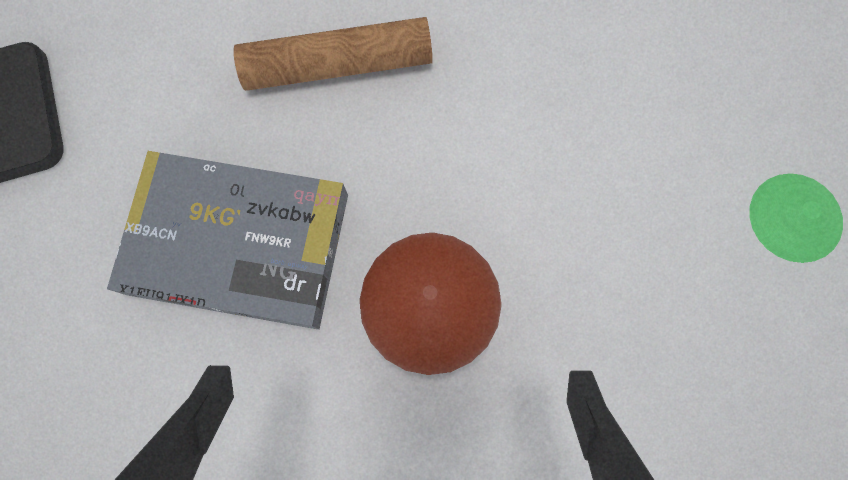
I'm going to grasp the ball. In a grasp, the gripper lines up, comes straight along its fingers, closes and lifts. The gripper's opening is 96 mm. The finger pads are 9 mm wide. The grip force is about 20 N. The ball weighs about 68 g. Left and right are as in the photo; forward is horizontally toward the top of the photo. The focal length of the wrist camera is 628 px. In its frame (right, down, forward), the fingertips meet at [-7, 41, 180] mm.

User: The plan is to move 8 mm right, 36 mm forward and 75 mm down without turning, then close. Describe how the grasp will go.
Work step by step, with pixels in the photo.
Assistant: Open fingertips: [313, 295] and [544, 298]
Their height above the table: 38 mm
Way in: clear.
The fingers overlap it by 24 mm from their tips.
Width at the pads: 57 mm
Once gripped, the pads press on it about 15° from head-on.
Weight: about 68 g
Center of mass: [430, 302]
The pads can hold that.
Answer: It's held firmly, and lifts cleanly.
